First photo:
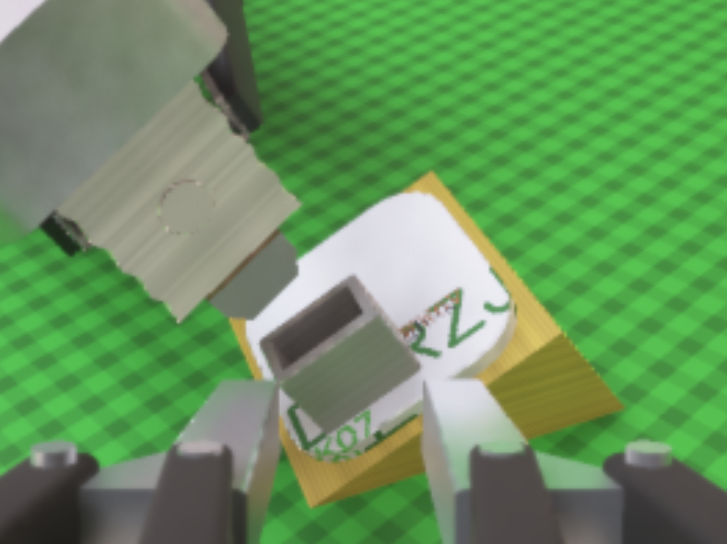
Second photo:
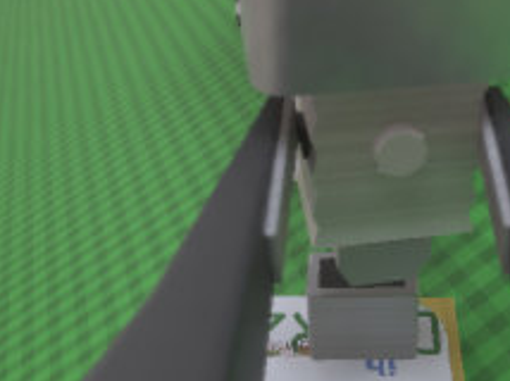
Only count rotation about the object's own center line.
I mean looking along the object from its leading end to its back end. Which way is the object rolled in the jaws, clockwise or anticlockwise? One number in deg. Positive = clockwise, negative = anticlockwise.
11
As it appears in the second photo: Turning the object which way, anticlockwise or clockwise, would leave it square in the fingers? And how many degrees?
11 deg clockwise
